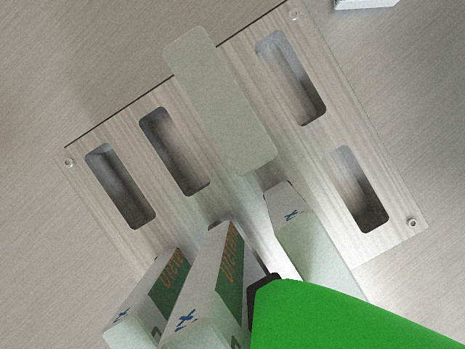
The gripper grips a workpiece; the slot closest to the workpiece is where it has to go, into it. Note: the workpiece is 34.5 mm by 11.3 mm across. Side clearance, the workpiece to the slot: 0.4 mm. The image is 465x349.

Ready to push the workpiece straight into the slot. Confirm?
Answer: Yes. It's lined up and straight, so guide it straight in.
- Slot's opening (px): [241, 256]
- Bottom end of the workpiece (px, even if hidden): [241, 262]
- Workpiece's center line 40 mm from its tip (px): [237, 330]
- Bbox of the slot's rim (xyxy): [205, 212, 277, 298]
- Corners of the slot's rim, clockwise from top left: [205, 227], [231, 212], [277, 284], [251, 298]
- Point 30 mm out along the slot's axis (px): [239, 296]
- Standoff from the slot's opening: 6 mm
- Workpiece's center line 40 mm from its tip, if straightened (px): [237, 330]
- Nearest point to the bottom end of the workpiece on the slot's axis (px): [241, 262]
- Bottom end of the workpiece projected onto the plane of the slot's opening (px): [241, 256]
